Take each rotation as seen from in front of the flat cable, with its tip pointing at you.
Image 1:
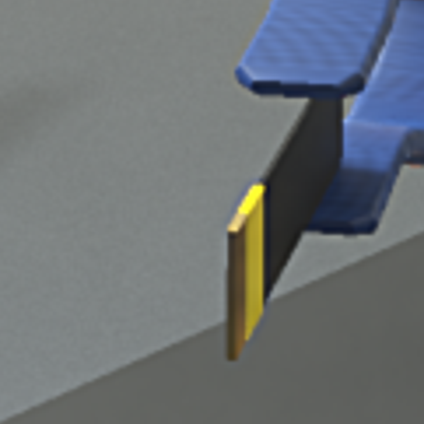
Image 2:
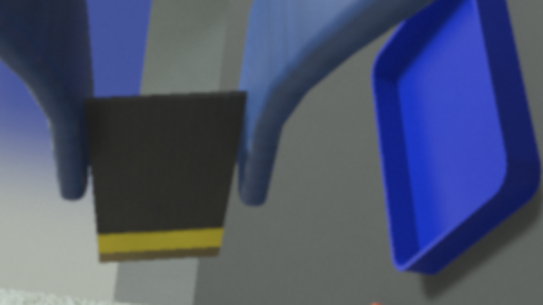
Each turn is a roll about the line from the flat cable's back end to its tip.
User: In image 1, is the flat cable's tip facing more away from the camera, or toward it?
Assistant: Toward
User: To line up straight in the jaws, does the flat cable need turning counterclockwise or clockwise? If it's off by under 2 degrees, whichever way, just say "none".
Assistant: Counterclockwise
